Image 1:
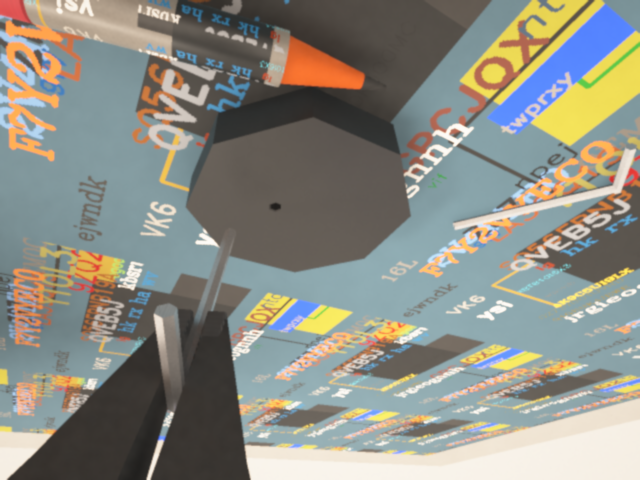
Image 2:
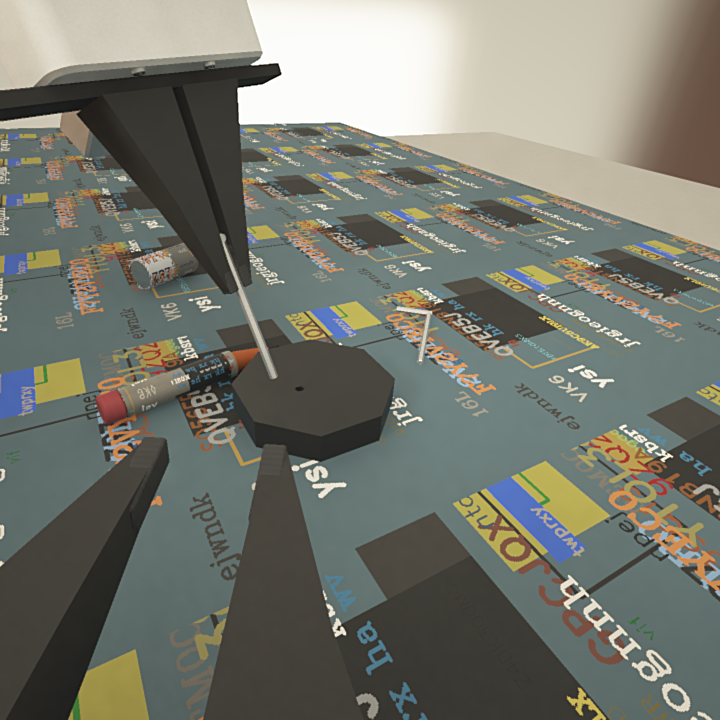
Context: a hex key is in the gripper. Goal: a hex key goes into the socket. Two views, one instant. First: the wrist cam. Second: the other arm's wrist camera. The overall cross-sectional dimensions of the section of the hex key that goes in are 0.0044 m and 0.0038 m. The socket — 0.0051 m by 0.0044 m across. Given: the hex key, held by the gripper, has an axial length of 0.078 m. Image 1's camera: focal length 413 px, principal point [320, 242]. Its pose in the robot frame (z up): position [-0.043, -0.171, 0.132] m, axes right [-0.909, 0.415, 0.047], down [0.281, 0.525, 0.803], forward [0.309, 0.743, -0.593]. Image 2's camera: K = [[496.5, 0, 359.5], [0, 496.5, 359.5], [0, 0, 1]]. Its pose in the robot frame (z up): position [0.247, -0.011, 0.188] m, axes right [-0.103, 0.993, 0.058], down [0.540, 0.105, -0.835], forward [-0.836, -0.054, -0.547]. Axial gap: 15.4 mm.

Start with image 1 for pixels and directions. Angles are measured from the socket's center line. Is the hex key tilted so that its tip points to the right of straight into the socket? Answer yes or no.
yes

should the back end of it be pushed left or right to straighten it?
right

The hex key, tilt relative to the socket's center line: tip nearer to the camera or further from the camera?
further

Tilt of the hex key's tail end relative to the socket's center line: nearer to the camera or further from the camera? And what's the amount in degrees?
21° nearer

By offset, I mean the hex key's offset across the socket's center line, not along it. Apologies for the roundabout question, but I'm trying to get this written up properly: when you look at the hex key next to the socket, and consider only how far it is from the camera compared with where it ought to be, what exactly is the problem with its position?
It's too close to the camera

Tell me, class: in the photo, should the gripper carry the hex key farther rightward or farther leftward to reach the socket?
It should carry it farther rightward.

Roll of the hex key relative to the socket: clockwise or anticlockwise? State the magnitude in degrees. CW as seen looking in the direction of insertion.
Hard to tell from this view: probably between 27° clockwise and 7° anticlockwise. I'd look again from closer, or from another side.
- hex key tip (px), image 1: [230, 232]
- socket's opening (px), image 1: [275, 207]
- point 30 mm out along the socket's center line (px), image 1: [274, 268]
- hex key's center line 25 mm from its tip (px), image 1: [218, 270]
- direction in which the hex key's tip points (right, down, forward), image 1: [-0.02, -0.52, 0.85]
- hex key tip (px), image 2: [274, 377]
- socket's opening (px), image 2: [299, 388]
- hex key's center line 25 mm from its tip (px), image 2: [257, 335]
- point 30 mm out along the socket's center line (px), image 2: [298, 343]
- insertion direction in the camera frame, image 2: [-0.06, 0.84, 0.55]
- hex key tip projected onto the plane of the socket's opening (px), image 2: [275, 400]
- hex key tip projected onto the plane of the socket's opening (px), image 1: [233, 202]

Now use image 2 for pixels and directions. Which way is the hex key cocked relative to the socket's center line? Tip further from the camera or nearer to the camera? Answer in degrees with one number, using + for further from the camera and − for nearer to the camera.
-13

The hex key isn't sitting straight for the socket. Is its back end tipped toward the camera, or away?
Away

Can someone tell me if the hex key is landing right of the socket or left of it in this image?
It's landing left of it.

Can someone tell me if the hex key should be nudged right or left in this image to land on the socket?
It should be nudged right.
